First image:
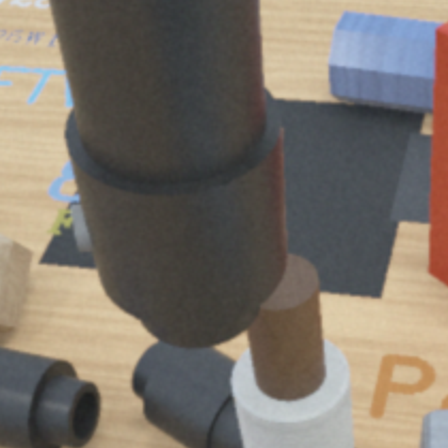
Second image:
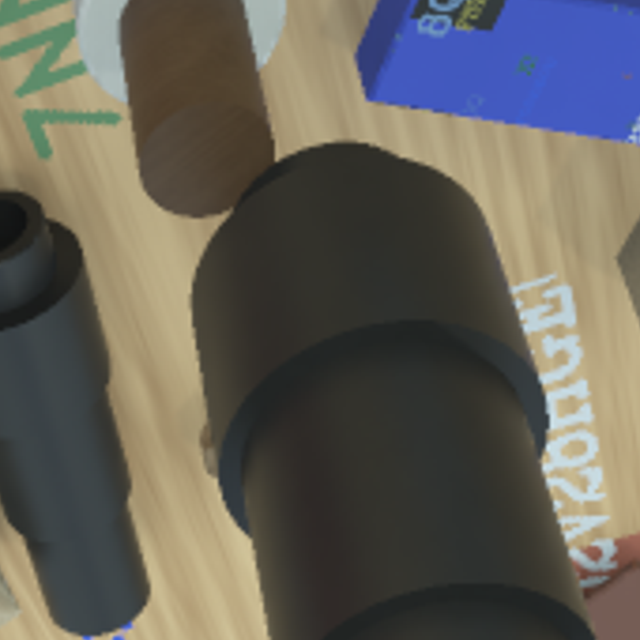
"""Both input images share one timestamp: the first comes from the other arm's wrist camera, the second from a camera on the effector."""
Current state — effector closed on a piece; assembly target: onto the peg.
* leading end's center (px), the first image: x=199, y=303
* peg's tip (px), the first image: x=278, y=281
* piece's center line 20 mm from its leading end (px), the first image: x=182, y=186
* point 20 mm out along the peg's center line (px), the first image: x=263, y=163
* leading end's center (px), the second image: x=326, y=229
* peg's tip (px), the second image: x=206, y=161
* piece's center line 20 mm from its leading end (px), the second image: x=363, y=379
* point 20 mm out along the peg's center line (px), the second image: x=236, y=320
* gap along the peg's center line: 2 mm
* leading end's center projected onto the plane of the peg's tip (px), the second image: x=322, y=214
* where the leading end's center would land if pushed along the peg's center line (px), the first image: x=201, y=313
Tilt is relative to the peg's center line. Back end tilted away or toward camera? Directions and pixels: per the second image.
toward
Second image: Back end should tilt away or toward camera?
away
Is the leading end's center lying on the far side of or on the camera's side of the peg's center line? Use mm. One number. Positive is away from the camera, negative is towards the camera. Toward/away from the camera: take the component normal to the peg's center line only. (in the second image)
8
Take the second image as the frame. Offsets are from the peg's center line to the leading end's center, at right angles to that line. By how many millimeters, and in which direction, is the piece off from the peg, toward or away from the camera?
8 mm away from the camera
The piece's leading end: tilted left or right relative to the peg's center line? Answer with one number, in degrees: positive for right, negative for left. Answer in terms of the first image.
-3.0
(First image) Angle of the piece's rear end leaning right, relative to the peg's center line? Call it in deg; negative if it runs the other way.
3.0
